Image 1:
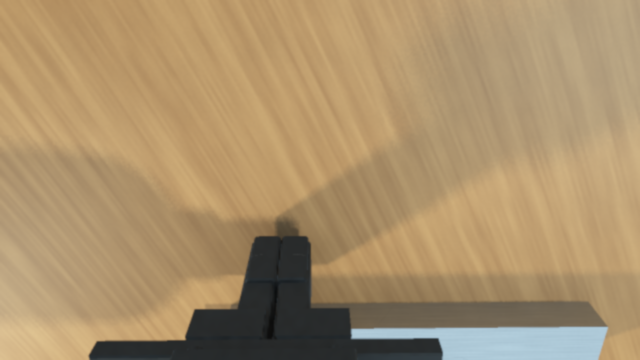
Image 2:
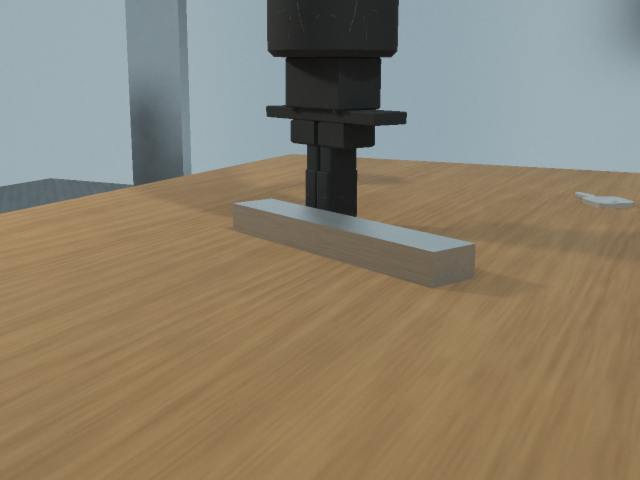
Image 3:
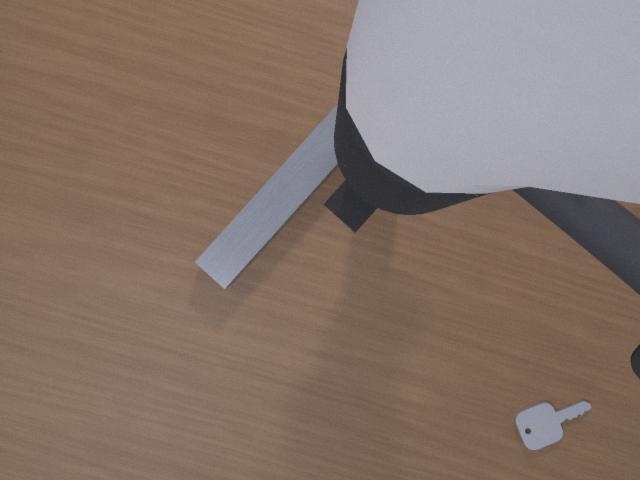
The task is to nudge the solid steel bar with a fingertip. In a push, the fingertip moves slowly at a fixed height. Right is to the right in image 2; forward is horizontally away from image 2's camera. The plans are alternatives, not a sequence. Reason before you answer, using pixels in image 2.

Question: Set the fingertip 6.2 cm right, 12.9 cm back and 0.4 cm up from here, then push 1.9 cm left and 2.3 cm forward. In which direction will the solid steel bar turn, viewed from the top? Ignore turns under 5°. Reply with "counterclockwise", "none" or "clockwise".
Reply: Center of mass: (338, 236)
Path: (506, 272) to (442, 257)
The line of the push goes through the center of mass.
That leaves almost no lever to turn it.
Answer: none

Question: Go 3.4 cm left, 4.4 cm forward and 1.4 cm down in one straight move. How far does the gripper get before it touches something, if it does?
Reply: Path of the gripper's tip: (331, 217) to (271, 227)
Height above the table: 0.5 cm to -1.0 cm
After 1.9 cm, a finger hits the table at (333, 221).
Answer: About 1.9 cm
